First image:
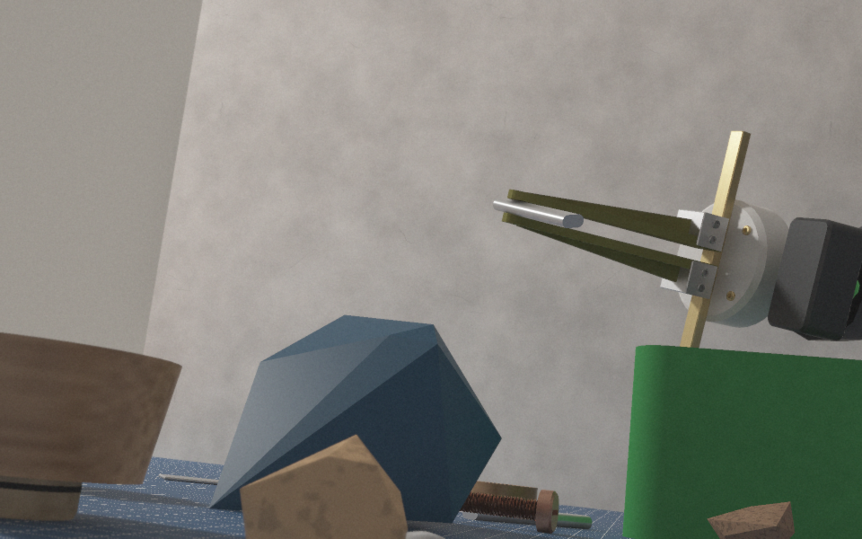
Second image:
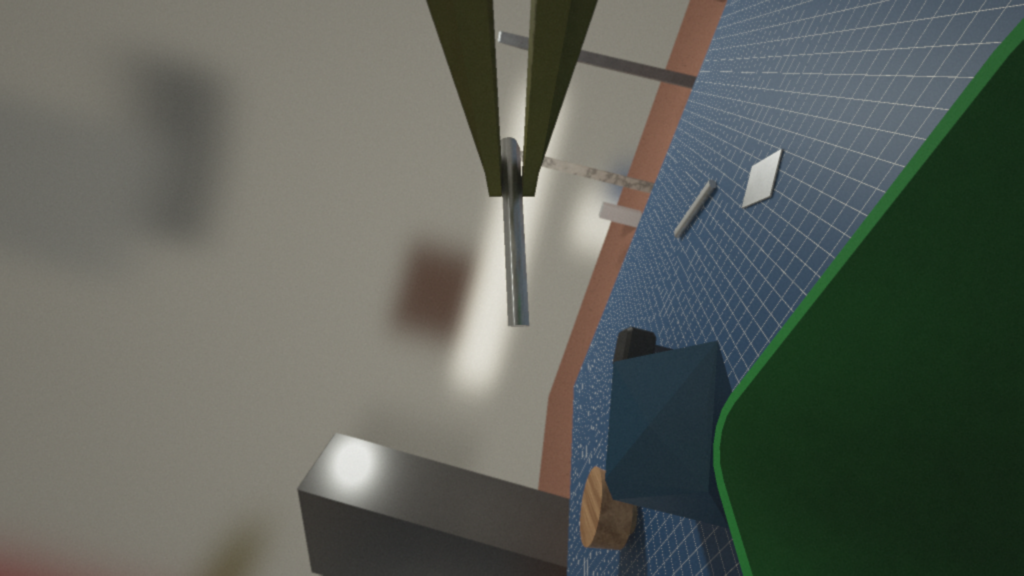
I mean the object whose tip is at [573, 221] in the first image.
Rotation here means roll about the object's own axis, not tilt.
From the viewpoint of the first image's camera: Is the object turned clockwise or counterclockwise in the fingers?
counterclockwise
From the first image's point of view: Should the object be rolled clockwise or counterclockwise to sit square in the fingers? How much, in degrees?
clockwise, 15 degrees
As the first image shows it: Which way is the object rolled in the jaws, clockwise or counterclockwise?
counterclockwise
